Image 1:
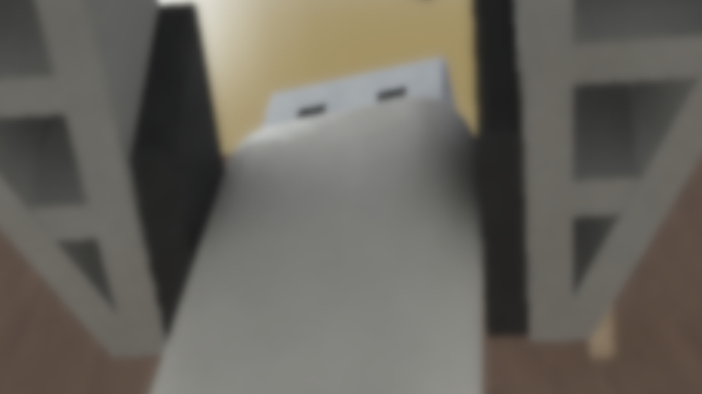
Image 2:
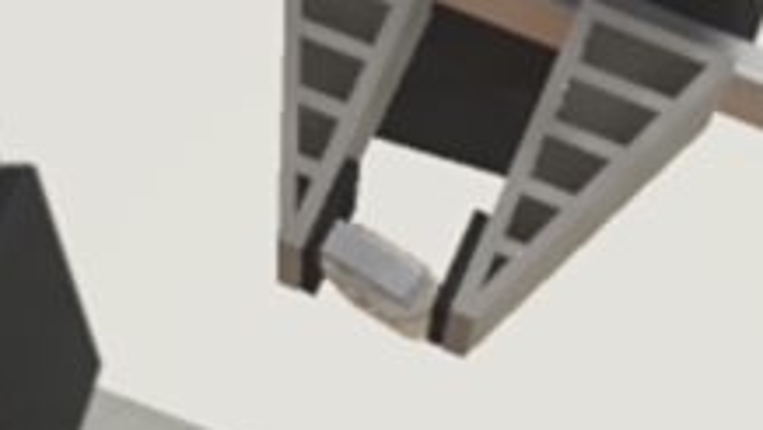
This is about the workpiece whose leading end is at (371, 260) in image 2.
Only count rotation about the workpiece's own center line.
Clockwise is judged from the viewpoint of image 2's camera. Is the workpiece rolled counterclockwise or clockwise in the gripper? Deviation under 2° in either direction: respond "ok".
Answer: clockwise
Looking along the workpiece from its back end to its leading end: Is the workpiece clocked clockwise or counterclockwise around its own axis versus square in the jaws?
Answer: counterclockwise
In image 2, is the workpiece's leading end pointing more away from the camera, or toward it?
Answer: toward
